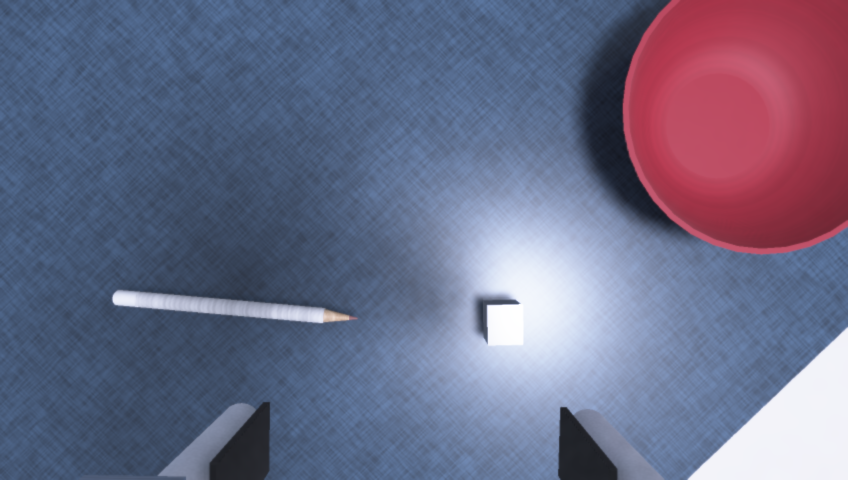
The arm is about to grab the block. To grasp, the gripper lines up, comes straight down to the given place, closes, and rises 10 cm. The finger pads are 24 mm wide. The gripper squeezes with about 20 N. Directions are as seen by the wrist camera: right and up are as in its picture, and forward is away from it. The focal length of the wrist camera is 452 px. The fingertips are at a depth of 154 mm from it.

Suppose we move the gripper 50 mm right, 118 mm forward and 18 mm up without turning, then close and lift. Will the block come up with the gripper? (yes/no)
yes

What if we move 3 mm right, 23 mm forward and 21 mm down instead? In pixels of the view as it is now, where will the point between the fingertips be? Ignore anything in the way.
[422, 467]
